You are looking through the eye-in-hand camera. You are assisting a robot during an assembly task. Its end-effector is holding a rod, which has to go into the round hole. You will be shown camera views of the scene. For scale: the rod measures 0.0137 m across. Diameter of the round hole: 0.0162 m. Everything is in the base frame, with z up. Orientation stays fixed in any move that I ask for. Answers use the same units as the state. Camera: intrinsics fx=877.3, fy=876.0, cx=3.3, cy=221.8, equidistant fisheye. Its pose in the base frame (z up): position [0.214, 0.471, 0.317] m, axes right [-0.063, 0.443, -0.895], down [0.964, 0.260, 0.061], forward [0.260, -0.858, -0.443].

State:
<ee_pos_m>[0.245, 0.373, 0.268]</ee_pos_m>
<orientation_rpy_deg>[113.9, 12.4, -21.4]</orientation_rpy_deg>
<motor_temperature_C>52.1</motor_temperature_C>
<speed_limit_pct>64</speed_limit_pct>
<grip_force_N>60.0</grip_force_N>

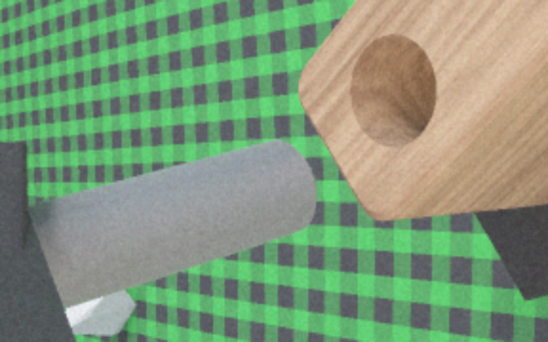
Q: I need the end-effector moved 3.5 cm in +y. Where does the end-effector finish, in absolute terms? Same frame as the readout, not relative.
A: [0.245, 0.408, 0.268]

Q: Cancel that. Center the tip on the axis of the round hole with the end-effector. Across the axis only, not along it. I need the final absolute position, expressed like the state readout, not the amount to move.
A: [0.230, 0.381, 0.268]
